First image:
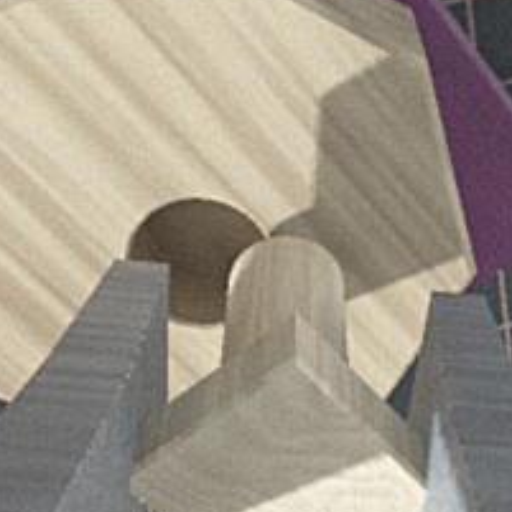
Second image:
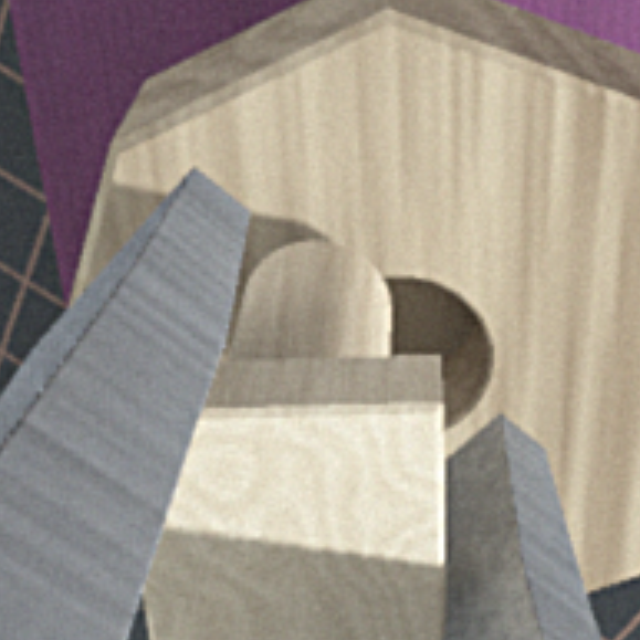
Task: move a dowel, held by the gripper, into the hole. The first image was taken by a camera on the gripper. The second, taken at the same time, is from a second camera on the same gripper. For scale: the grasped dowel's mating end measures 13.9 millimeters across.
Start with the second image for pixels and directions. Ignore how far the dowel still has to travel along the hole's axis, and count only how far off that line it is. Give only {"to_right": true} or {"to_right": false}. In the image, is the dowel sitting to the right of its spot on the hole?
{"to_right": false}
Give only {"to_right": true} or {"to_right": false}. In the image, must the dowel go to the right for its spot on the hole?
{"to_right": true}
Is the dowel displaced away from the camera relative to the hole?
No
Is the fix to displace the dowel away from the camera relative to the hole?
Yes
